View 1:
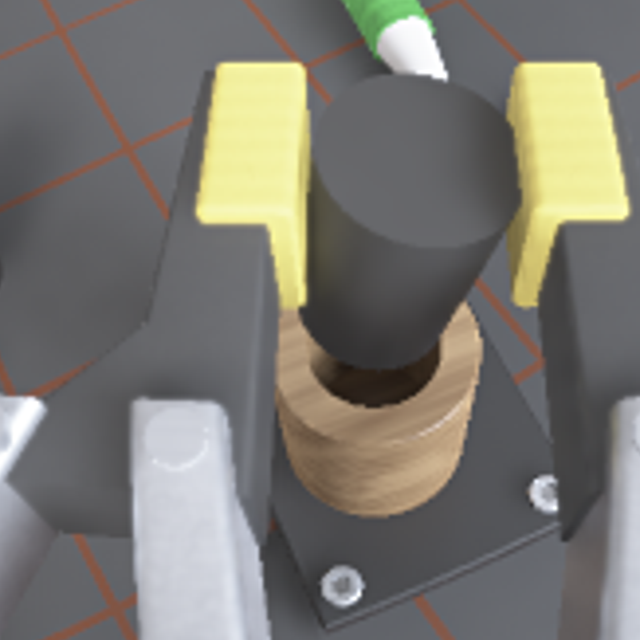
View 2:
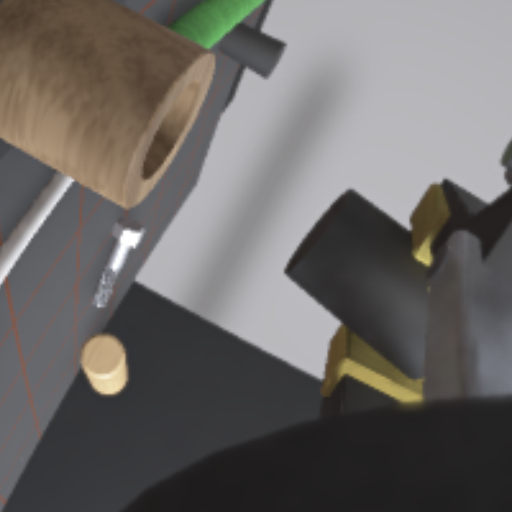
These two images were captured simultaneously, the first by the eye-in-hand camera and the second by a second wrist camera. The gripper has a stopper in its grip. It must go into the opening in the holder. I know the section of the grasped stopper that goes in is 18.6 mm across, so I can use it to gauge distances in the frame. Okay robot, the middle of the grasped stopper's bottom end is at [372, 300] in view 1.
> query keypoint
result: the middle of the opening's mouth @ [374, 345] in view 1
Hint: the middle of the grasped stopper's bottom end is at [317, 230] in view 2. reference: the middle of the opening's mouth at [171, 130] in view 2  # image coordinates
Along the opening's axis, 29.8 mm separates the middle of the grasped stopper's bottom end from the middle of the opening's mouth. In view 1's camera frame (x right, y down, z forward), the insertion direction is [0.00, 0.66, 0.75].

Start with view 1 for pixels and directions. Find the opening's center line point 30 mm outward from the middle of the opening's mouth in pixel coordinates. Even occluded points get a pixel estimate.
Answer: [374, 229]
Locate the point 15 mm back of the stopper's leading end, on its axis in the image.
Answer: [398, 227]
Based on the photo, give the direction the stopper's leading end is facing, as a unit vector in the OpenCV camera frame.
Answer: [-0.17, 0.64, 0.75]
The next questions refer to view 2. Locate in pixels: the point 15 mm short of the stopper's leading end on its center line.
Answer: [389, 287]
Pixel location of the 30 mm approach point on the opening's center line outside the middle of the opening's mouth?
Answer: [323, 214]
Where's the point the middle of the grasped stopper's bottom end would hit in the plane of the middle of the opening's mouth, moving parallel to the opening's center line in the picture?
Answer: [152, 140]
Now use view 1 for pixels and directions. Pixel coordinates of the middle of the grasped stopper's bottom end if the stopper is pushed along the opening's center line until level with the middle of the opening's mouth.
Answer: [372, 406]
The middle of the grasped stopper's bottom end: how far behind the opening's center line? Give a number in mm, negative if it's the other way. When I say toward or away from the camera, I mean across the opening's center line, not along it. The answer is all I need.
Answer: -10
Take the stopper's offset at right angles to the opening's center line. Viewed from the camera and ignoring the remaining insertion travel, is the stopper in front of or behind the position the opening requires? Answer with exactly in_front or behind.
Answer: in_front
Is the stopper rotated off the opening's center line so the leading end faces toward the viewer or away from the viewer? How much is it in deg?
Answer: 0°
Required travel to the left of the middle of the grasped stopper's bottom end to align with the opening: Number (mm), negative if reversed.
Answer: 0
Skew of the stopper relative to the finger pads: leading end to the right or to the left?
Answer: left
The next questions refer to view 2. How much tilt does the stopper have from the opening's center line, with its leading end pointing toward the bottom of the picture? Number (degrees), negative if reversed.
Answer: -9
